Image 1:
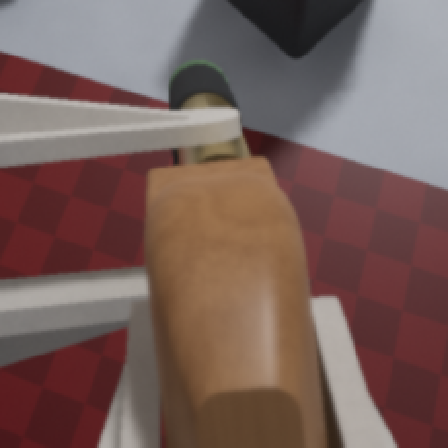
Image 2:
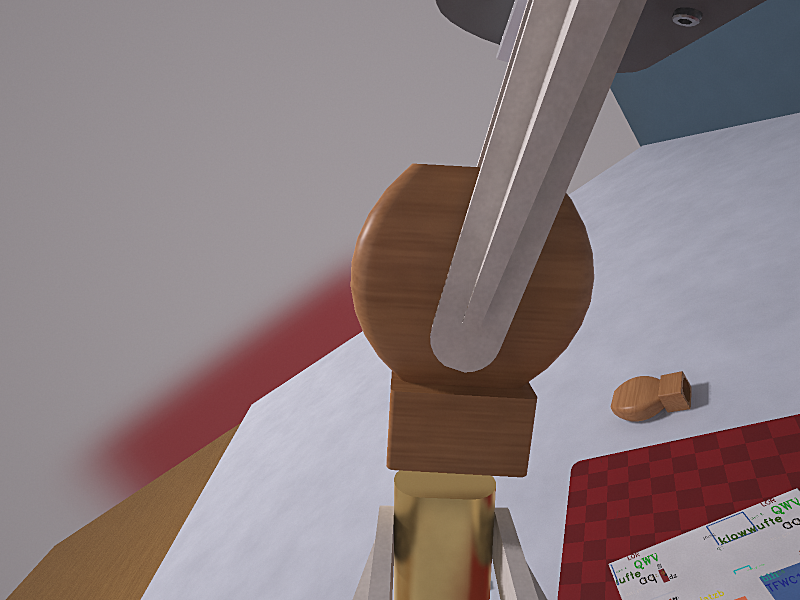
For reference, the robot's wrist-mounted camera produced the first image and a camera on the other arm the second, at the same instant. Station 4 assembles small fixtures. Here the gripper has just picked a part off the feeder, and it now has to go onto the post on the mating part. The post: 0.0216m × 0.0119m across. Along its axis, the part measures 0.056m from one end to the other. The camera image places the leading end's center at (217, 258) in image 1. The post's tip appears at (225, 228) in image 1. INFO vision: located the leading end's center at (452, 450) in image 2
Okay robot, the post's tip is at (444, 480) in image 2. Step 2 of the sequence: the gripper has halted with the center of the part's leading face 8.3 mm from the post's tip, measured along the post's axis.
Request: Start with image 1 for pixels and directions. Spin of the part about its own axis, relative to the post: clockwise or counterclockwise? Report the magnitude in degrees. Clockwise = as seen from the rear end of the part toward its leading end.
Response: Counterclockwise, 2.8 degrees
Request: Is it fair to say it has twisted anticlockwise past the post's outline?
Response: Yes
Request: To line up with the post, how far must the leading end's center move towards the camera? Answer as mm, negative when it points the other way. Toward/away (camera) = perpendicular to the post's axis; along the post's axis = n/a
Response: +1.2
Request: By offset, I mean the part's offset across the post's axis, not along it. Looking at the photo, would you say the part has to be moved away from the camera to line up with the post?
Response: No
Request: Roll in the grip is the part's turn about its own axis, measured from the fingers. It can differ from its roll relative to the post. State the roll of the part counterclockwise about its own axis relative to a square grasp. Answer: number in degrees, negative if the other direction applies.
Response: +5.5
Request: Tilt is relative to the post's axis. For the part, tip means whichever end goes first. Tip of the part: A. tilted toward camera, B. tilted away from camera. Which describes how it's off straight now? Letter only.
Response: A
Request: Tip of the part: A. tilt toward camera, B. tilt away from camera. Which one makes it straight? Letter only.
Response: B
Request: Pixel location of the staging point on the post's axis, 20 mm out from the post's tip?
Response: (235, 277)
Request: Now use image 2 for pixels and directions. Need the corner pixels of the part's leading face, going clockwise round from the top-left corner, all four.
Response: (389, 425), (509, 432), (528, 478), (385, 470)
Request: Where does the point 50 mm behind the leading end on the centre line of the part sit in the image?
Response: (475, 201)
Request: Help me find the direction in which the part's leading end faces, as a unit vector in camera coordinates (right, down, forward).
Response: [-0.06, 0.97, 0.25]
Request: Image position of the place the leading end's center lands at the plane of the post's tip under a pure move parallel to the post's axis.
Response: (451, 485)
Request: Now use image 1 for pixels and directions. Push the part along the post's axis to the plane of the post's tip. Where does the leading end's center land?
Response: (214, 238)
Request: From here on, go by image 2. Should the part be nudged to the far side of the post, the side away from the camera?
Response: Yes
